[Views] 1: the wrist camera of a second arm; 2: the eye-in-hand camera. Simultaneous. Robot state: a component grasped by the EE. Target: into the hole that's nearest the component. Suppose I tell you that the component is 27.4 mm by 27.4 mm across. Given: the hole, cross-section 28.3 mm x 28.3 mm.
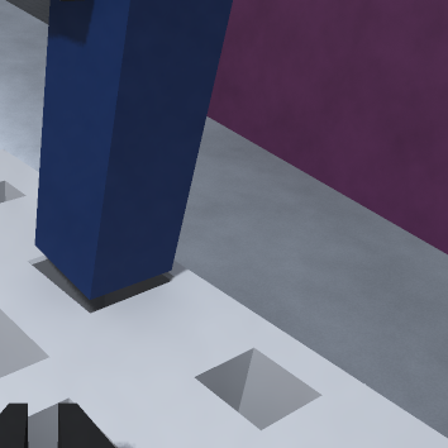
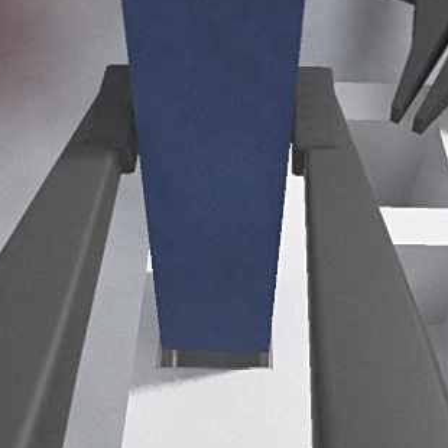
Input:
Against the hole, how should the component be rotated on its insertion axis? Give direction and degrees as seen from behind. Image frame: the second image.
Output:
Anticlockwise 2°

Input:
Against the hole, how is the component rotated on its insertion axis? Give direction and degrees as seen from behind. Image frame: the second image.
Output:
Clockwise 2°

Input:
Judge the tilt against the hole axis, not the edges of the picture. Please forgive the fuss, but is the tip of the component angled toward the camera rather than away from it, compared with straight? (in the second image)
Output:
Yes

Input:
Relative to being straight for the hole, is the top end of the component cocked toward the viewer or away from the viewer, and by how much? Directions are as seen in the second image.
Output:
Away from the viewer, 5°

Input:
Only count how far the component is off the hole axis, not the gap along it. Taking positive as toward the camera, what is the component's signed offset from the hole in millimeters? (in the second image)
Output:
-1 mm
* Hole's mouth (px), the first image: (101, 269)
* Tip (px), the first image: (102, 257)
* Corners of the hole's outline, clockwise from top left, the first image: (31, 261), (109, 235), (172, 278), (90, 310)
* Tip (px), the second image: (219, 304)
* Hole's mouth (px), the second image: (217, 315)
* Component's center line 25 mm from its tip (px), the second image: (219, 246)
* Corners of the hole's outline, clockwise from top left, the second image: (170, 269), (267, 270), (269, 366), (159, 365)
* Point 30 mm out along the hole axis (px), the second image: (215, 255)
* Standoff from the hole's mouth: 5 mm
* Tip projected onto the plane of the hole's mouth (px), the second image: (219, 312)
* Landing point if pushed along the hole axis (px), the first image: (101, 271)

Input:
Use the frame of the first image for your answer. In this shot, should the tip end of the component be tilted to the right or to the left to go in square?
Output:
It should be tilted to the right.

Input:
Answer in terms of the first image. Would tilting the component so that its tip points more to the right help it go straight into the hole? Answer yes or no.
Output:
yes
